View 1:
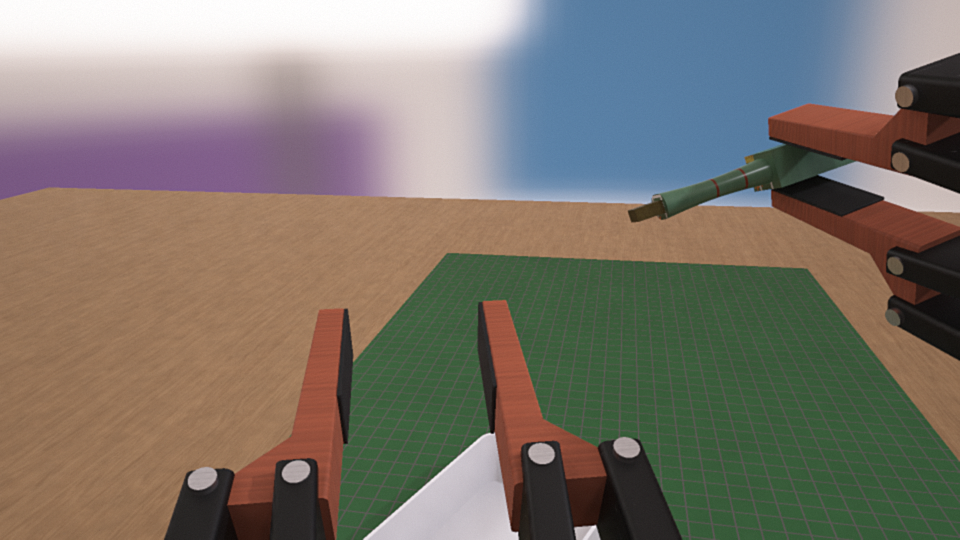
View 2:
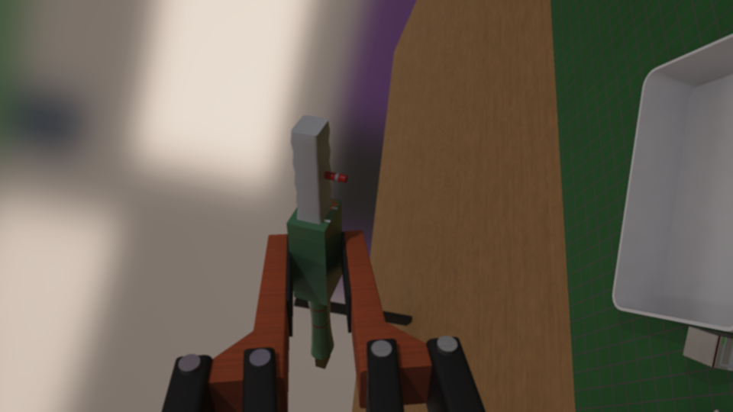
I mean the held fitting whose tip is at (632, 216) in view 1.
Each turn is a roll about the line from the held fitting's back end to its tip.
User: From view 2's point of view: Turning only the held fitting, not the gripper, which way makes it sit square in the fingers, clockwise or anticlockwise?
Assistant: anticlockwise

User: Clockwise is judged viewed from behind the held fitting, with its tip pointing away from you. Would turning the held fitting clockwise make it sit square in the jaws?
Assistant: no

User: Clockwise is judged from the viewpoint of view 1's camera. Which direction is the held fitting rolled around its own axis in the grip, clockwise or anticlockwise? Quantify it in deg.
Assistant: anticlockwise, 23°
